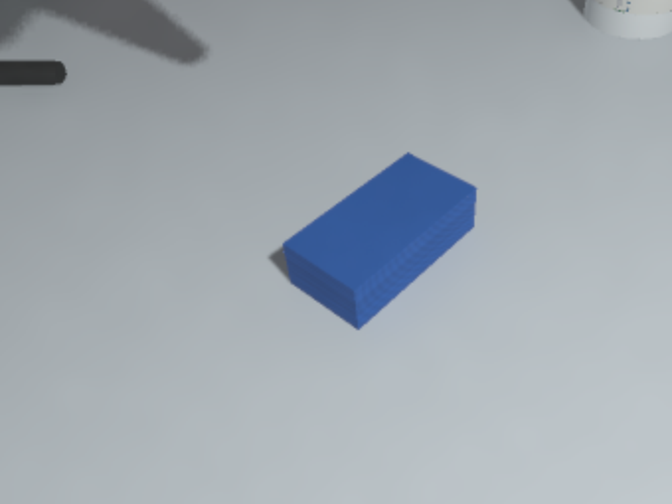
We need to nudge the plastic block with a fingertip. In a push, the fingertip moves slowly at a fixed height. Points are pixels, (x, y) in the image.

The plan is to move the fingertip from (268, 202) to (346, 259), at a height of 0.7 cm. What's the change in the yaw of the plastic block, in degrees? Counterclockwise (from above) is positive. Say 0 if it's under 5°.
22
